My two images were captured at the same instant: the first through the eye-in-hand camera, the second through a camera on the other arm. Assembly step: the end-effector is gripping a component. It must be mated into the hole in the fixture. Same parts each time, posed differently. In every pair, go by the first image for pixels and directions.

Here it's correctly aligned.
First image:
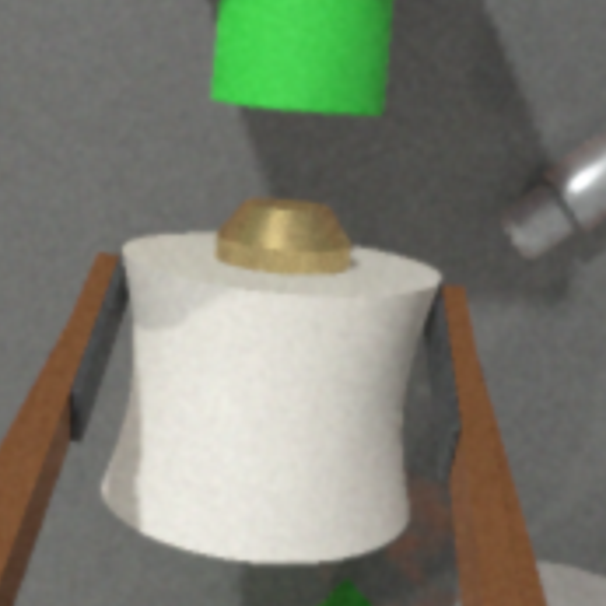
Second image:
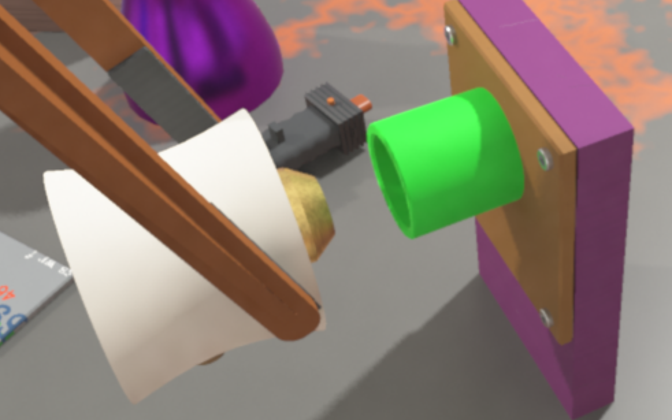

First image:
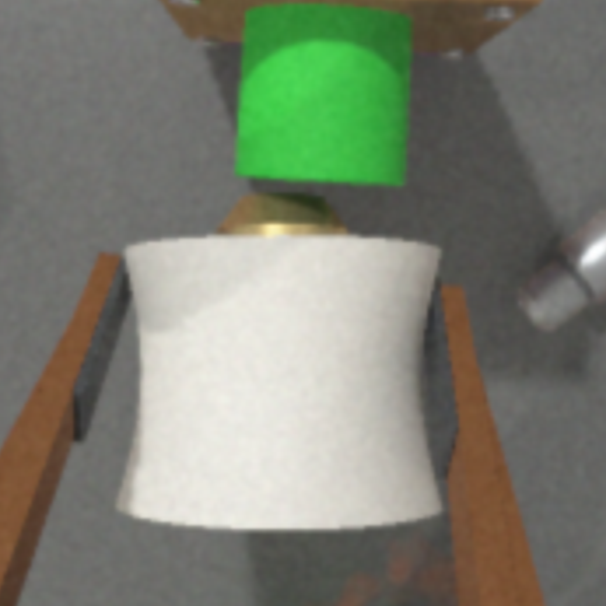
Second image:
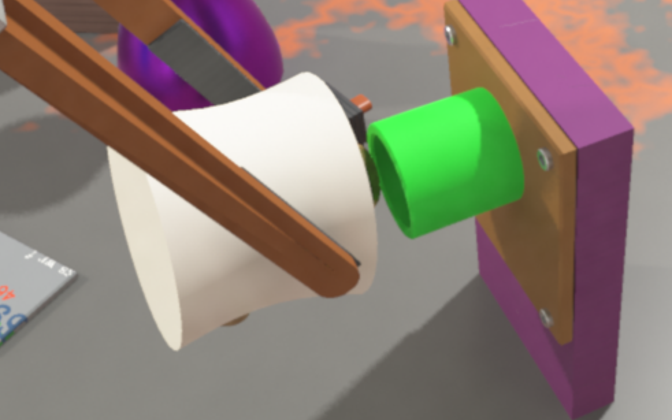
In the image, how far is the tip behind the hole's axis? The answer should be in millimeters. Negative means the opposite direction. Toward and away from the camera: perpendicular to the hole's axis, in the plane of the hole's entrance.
+1
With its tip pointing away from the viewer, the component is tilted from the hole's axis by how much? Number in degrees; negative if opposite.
+10.4
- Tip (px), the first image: (282, 199)
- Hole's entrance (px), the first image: (319, 181)
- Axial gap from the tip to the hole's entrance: 3 mm

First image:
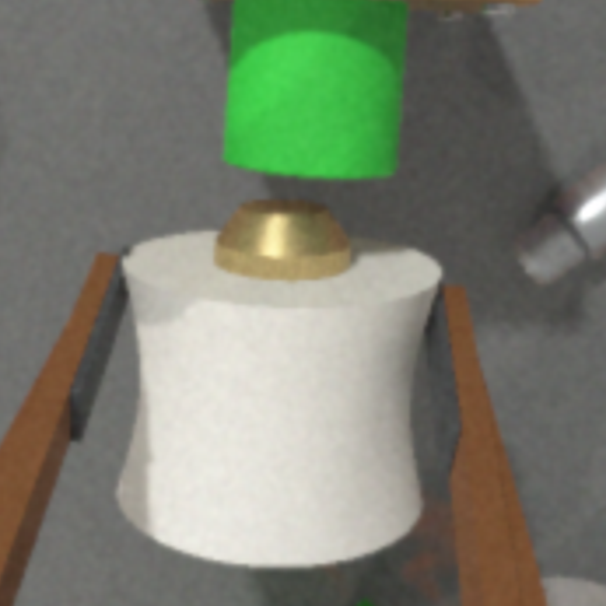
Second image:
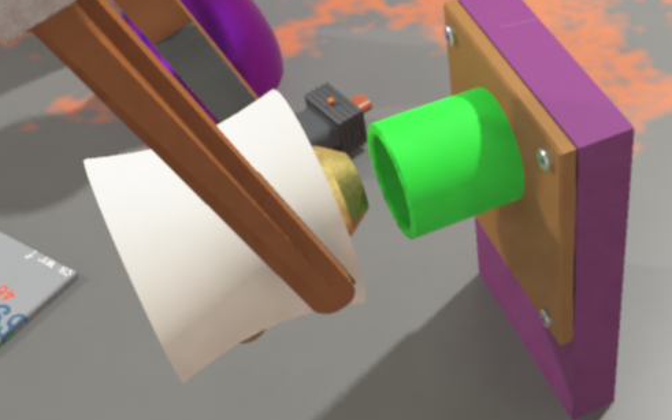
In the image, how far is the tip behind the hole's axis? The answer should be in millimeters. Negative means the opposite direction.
0
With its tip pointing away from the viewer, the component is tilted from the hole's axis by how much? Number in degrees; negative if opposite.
-2.3
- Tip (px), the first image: (284, 207)
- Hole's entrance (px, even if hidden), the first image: (309, 166)
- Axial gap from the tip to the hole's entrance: 7 mm

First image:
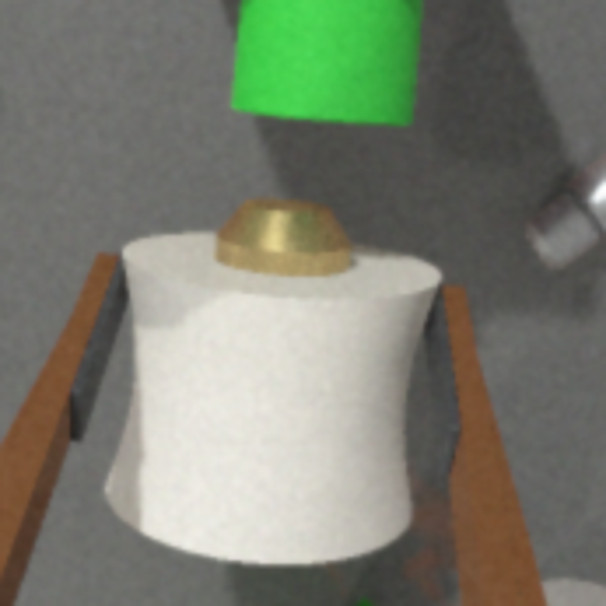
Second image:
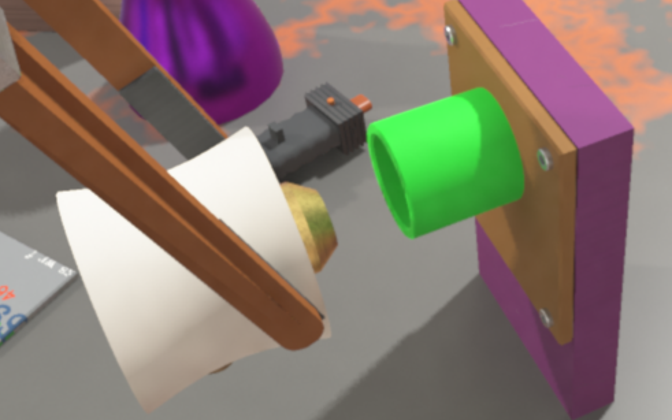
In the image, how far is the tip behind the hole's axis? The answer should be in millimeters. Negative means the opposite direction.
+8
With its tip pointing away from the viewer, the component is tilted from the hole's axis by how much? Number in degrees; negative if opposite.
-1.0
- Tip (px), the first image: (286, 205)
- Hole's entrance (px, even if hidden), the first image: (321, 116)
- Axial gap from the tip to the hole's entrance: 15 mm
